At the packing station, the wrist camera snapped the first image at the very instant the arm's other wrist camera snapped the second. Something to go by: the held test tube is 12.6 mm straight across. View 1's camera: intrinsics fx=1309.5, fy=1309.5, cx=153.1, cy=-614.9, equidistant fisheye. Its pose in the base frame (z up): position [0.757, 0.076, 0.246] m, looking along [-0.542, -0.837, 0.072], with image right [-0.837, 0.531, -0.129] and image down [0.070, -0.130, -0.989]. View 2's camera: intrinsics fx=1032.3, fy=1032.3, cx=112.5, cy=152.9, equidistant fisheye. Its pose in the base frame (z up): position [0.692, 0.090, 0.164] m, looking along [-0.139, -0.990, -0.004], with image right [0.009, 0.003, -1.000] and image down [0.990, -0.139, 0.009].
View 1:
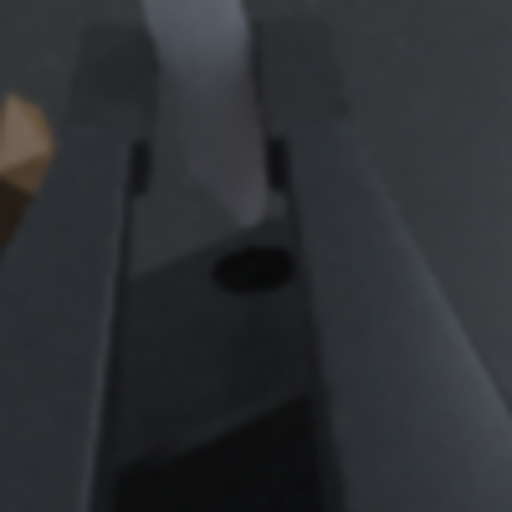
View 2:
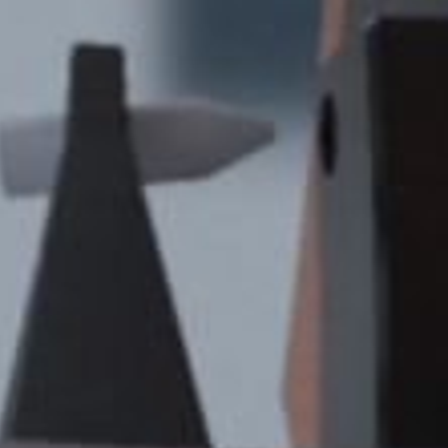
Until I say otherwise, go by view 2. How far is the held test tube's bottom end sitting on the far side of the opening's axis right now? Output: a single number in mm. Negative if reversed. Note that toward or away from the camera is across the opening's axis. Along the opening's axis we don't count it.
1
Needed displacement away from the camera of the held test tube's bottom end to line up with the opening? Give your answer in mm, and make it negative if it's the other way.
-1
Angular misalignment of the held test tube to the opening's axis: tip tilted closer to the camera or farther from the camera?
Closer
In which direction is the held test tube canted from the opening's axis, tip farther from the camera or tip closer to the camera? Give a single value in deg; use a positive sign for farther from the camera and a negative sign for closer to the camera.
-3
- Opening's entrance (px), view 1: x=256, y=269
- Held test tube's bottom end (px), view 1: x=249, y=219
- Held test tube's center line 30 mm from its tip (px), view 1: x=202, y=44
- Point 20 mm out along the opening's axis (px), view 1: x=241, y=157
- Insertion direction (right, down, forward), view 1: [0.13, 0.99, -0.07]
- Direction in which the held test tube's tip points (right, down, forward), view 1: [0.23, 0.97, -0.08]
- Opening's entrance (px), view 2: x=328, y=135
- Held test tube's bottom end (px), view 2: x=274, y=131
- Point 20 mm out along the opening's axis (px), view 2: x=198, y=136
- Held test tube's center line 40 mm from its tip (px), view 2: x=16, y=158
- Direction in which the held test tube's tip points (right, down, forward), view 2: [0.99, -0.10, -0.05]
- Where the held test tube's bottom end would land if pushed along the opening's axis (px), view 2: x=326, y=131
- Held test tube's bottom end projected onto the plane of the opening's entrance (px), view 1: x=255, y=263
